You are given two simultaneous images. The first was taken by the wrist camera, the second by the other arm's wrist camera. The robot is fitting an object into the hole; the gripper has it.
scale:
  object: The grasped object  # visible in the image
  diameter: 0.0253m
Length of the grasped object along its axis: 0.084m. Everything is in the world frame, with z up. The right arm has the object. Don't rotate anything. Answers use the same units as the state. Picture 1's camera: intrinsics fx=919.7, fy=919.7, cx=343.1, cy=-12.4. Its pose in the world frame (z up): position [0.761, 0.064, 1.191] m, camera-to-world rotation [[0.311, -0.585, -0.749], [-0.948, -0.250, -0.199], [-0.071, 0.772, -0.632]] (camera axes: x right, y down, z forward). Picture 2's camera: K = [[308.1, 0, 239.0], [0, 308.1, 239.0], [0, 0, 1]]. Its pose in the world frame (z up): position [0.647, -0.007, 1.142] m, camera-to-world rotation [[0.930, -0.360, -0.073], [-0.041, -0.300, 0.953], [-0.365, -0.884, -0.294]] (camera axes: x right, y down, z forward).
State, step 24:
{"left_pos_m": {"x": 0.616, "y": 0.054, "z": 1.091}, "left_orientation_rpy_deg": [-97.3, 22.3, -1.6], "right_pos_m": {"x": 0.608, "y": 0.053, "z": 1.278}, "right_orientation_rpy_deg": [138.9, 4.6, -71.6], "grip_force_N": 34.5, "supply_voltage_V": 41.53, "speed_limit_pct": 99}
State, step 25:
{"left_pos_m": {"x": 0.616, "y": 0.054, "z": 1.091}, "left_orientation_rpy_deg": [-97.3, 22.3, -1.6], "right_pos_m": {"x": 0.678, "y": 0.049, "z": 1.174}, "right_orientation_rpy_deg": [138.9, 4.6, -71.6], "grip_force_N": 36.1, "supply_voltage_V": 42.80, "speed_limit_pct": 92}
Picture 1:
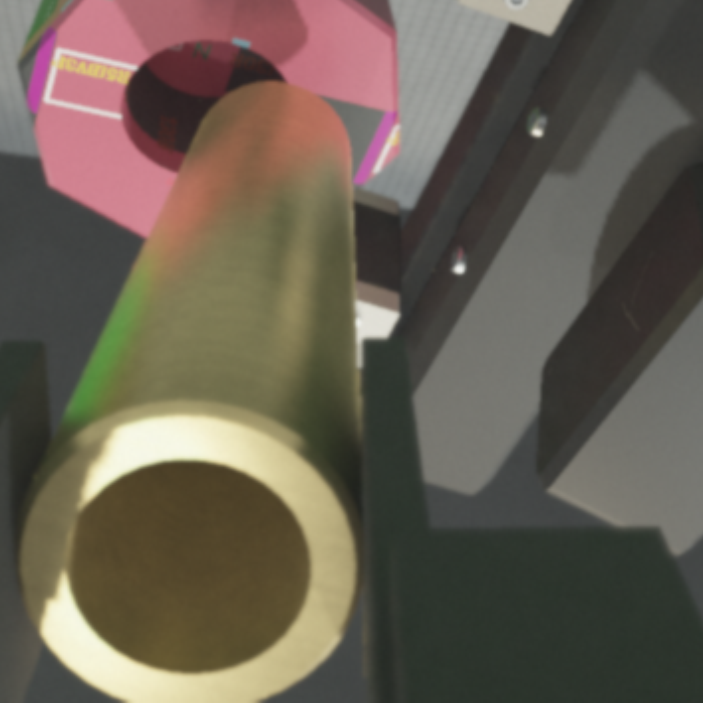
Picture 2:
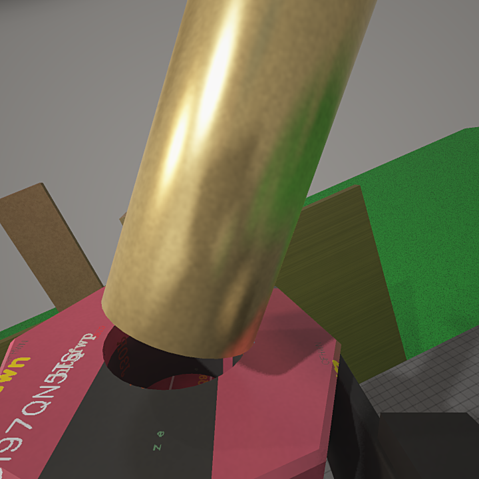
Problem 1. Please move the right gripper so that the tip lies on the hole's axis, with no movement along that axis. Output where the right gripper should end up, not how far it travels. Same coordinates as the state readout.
{"x": 0.676, "y": 0.059, "z": 1.175}
